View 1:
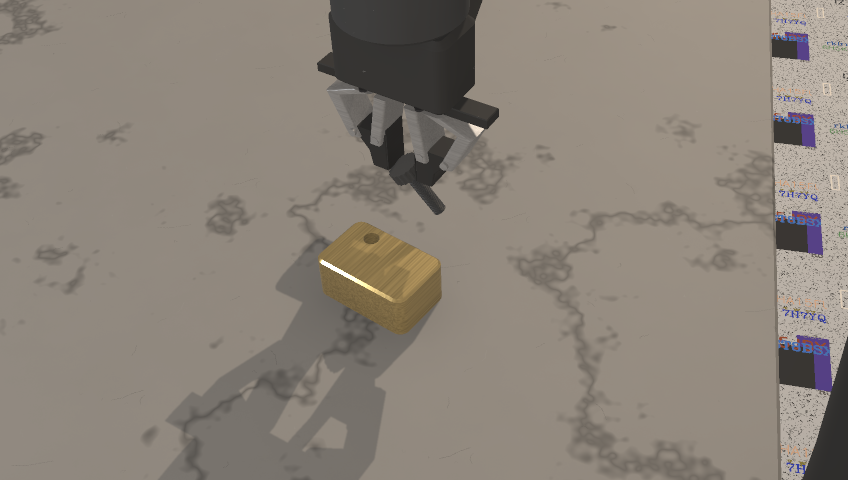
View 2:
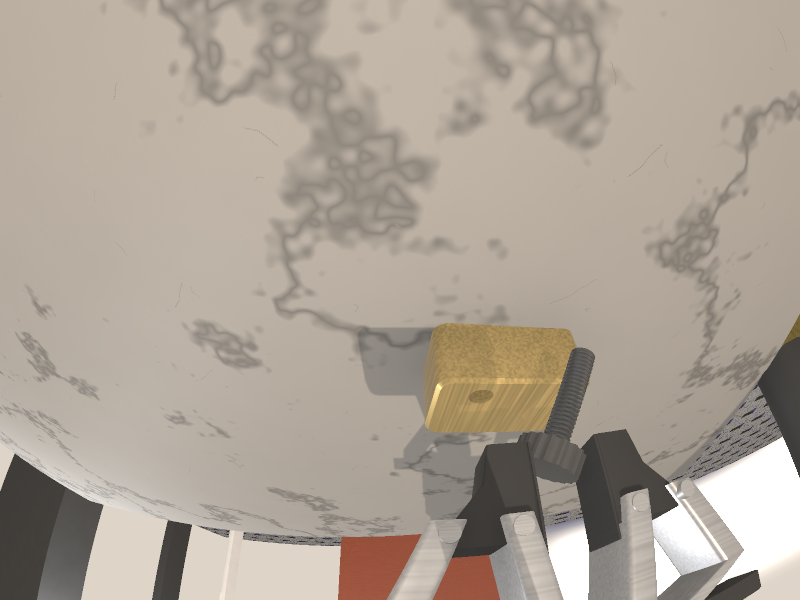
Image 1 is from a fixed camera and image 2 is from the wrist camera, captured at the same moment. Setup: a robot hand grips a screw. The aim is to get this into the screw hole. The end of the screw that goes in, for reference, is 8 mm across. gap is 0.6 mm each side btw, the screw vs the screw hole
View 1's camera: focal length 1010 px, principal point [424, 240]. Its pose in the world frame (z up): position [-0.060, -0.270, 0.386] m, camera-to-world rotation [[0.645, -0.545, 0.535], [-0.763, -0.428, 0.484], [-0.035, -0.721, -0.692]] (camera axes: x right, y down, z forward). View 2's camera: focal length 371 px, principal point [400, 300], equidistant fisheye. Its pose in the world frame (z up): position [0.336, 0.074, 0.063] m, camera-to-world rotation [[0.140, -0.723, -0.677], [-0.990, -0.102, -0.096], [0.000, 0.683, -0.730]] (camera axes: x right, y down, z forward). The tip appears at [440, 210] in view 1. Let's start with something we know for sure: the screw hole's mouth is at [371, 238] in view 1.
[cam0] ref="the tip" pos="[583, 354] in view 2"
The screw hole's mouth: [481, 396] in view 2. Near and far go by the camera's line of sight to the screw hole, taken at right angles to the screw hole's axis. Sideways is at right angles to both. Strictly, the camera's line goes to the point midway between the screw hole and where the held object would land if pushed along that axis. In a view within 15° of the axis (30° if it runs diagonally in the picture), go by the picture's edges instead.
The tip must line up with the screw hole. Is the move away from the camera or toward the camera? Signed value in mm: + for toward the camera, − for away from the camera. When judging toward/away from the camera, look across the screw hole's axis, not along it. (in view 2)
-20

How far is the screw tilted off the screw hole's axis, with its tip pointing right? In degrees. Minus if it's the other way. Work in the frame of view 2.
32

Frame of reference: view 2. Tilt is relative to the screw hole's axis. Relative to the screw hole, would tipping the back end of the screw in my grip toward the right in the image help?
Yes

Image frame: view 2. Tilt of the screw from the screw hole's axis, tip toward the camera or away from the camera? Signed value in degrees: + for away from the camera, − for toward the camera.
0

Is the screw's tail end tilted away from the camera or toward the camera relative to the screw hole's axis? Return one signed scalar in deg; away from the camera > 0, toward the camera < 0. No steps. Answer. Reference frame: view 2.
0
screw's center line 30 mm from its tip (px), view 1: [410, 173]
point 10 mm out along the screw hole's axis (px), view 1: [370, 225]
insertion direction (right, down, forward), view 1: [0.03, 0.72, 0.69]
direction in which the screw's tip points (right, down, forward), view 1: [0.55, 0.65, 0.52]
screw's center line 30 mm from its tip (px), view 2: [553, 445]
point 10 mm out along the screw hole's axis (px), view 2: [484, 420]
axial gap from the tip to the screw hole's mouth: 8 mm
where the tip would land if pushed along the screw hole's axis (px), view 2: [575, 335]
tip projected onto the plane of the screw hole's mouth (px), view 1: [440, 220]

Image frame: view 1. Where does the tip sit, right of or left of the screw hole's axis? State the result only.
right

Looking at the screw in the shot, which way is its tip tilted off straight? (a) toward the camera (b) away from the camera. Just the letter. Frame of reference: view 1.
a

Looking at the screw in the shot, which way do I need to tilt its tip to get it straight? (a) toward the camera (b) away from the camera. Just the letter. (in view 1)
b
